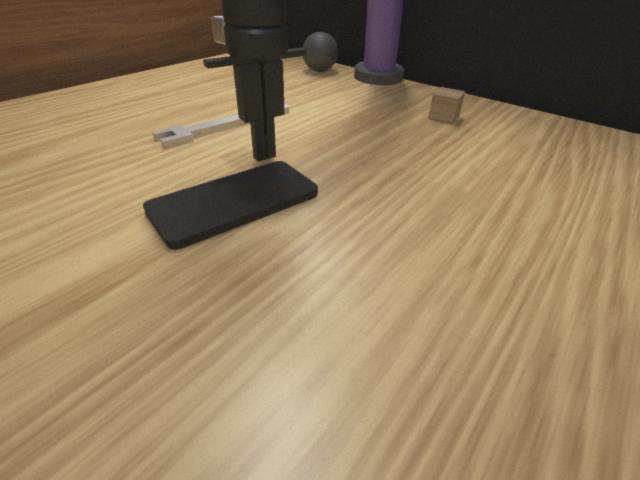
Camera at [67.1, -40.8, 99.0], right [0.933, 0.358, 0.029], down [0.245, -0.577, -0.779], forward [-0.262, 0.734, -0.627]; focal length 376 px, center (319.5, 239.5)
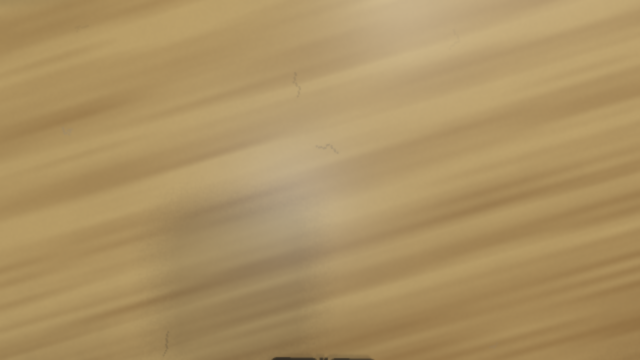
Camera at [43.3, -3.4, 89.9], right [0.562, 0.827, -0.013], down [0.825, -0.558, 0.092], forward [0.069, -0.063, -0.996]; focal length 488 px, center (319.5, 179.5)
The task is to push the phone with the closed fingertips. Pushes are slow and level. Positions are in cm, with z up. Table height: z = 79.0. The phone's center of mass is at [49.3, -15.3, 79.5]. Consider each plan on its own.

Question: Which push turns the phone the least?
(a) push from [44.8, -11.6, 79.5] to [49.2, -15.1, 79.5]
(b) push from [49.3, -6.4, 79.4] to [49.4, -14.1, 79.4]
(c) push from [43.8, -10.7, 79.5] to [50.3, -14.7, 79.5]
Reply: (a)
